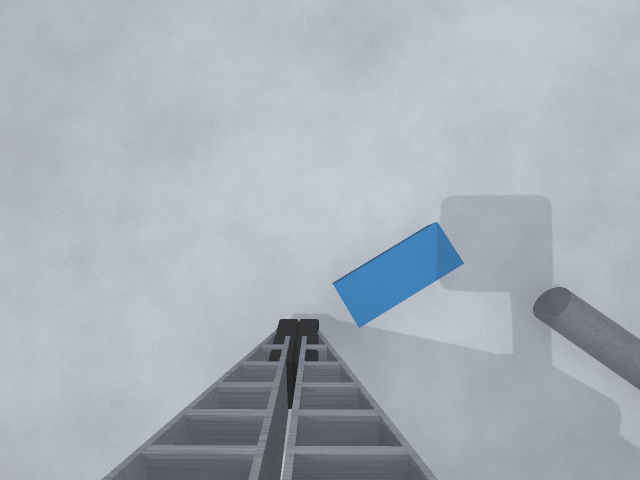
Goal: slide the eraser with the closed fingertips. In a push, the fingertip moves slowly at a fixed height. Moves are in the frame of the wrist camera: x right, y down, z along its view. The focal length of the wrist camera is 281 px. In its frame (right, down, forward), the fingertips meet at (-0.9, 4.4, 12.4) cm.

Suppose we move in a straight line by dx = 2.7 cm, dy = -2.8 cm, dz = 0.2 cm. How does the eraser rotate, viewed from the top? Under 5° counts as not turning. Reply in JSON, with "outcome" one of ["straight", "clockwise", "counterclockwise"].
{"outcome": "clockwise"}
